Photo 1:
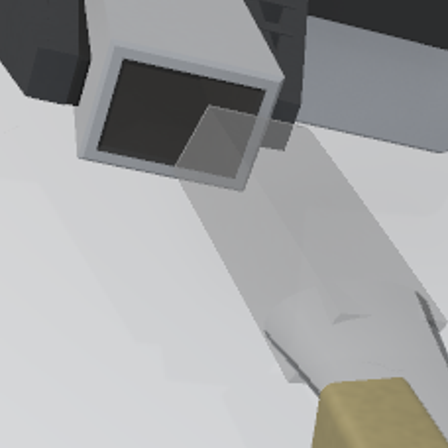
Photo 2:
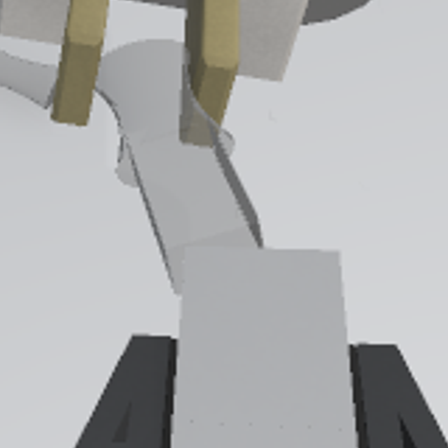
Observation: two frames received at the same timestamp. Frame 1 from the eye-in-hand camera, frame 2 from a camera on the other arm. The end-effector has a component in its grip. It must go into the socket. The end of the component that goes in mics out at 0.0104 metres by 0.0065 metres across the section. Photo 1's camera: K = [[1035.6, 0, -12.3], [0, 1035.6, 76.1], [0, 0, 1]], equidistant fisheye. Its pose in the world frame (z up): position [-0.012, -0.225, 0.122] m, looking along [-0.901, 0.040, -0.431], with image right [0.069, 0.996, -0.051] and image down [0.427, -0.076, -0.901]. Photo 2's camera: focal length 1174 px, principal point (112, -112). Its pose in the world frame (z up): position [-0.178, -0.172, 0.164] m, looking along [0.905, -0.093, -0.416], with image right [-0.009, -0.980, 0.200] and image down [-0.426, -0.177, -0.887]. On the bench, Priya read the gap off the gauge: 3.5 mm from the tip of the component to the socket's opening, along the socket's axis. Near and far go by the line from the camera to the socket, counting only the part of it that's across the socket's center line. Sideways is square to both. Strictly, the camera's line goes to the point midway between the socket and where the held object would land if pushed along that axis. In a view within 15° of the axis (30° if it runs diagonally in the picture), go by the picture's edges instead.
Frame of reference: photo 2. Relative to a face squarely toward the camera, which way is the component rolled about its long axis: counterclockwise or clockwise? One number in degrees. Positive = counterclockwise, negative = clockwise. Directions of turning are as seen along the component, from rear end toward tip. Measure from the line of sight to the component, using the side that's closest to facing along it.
+8
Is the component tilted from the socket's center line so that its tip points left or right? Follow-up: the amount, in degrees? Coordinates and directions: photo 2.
16 deg right
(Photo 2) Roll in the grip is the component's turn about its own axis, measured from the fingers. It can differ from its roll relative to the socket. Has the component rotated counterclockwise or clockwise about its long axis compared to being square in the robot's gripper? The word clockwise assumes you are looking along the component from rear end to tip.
clockwise
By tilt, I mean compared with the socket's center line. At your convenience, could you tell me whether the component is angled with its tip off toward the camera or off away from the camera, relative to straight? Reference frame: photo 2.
Toward
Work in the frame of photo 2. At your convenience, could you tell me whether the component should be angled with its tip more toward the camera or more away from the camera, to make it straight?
Away
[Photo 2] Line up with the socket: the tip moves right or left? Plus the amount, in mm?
4.6 mm right
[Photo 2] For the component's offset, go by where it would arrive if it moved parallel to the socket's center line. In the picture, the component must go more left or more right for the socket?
More right
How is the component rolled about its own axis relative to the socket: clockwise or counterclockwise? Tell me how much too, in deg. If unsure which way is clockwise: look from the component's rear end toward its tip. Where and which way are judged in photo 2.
8 deg clockwise
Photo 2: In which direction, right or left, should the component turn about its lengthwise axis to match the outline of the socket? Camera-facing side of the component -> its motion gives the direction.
right
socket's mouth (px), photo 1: (181, 120)
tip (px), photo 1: (240, 146)
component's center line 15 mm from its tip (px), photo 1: (319, 269)
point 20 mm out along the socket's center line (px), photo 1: (216, 250)
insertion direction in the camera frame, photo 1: [0.04, -0.40, 0.92]
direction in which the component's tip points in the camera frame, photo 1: [-0.20, -0.54, 0.81]
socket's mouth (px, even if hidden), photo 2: (262, 288)
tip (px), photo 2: (217, 259)
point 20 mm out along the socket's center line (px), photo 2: (260, 162)
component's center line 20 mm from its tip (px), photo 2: (176, 159)
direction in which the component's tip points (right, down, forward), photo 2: [0.17, 0.31, -0.94]
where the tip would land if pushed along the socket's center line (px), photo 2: (216, 283)
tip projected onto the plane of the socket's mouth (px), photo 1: (233, 127)
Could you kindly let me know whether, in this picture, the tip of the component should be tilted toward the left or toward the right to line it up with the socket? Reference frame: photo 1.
The tip should be tilted toward the right.
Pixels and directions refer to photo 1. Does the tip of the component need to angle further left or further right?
Further right
